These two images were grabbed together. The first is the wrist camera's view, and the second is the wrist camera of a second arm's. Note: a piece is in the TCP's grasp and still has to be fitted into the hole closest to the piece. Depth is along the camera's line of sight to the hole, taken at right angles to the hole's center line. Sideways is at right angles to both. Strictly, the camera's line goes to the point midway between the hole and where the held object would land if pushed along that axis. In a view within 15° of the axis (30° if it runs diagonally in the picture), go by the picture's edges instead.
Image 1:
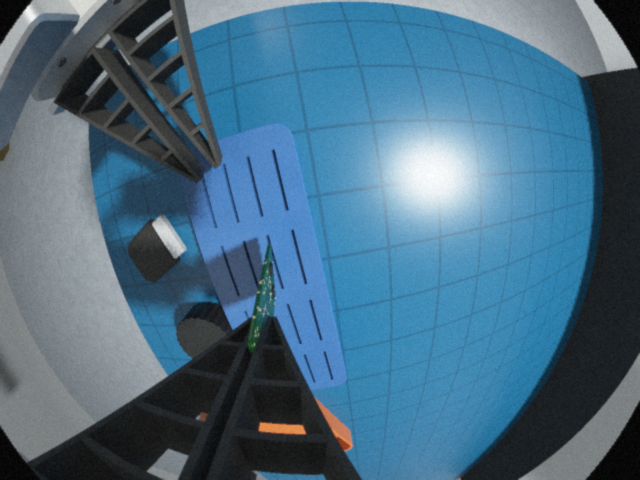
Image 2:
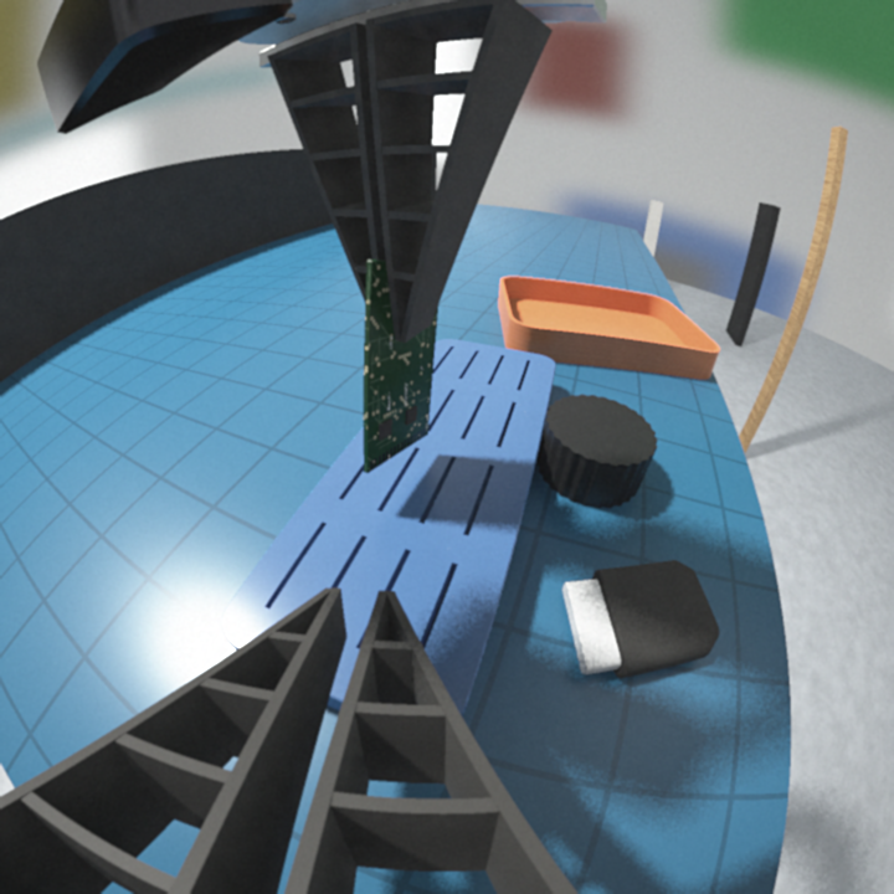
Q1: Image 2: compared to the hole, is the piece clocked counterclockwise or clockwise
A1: clockwise

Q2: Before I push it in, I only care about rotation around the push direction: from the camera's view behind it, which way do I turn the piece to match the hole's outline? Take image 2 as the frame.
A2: Counterclockwise

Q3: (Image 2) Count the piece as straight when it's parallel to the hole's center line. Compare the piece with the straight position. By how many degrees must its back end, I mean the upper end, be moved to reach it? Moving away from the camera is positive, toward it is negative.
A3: -11°

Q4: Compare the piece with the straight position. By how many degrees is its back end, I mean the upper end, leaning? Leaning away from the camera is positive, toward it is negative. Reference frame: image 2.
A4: +11°

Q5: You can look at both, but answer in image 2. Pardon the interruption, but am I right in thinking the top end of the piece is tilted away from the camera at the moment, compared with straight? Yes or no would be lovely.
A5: Yes

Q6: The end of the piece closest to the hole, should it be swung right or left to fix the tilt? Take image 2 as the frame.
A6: It should be swung right.

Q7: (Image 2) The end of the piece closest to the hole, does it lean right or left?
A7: It leans left.

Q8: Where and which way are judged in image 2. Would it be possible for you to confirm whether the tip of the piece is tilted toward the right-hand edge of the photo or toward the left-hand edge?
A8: It is tilted toward the left-hand edge.
